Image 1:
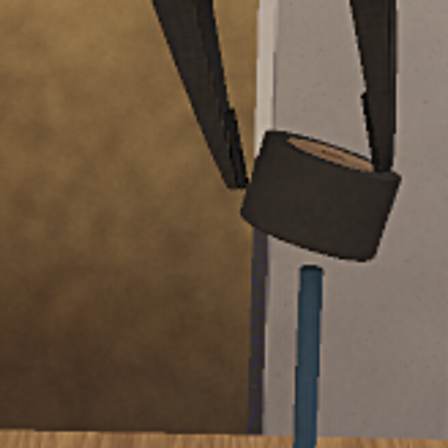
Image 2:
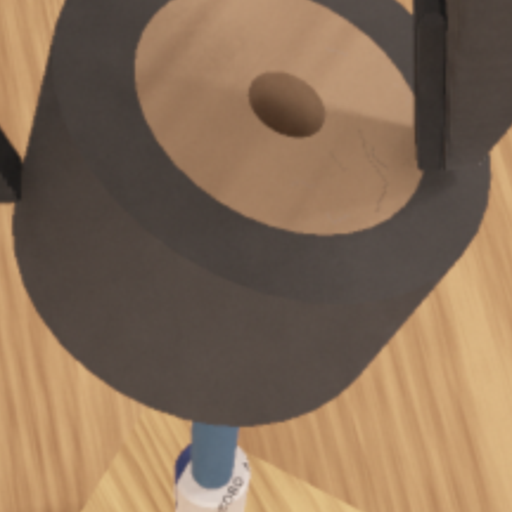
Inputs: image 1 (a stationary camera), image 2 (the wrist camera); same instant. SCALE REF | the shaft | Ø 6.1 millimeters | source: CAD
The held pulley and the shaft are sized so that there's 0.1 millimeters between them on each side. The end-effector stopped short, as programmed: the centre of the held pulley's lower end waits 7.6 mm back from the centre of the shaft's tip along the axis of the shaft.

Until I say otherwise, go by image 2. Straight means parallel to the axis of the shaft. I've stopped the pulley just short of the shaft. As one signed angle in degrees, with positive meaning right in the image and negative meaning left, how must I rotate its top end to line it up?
-14.8°
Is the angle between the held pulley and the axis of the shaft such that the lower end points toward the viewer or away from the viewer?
Toward
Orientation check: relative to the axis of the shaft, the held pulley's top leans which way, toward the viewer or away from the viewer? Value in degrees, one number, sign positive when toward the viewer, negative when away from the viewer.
-6.7
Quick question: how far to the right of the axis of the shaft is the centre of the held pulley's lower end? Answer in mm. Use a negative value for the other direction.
-1.7
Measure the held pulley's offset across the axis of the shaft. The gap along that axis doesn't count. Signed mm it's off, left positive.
1.7 mm
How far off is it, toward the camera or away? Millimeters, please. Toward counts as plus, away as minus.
-1.2 mm
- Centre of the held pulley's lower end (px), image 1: (306, 236)
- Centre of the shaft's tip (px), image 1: (311, 267)
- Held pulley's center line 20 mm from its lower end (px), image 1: (331, 162)
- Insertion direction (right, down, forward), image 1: [-0.07, 0.93, 0.35]
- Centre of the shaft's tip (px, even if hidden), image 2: (223, 306)
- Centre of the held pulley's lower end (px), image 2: (208, 257)
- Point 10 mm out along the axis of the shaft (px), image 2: (227, 257)
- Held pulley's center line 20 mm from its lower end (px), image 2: (279, 120)
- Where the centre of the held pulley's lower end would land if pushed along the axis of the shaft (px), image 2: (207, 294)
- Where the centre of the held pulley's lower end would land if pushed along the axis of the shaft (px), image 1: (305, 265)
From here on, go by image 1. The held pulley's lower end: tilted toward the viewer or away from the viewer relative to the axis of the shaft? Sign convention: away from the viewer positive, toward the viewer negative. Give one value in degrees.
-3.6
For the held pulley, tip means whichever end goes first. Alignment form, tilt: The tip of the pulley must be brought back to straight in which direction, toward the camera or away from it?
The tip must be brought back 3.6° away from the camera.
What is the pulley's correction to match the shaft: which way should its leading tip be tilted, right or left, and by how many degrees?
Right, 15.8 degrees
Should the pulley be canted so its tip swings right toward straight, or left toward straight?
Right
